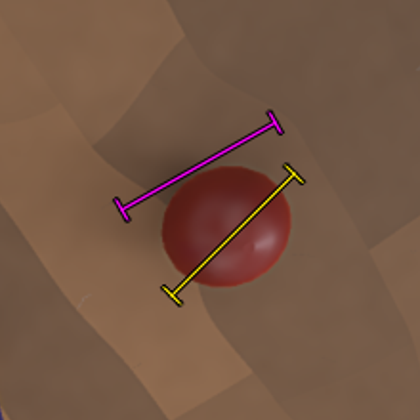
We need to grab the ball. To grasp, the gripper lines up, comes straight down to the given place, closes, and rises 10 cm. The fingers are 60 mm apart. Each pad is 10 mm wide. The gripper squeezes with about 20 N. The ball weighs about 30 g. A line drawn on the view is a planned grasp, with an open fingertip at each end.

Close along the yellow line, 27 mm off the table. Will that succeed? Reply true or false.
true
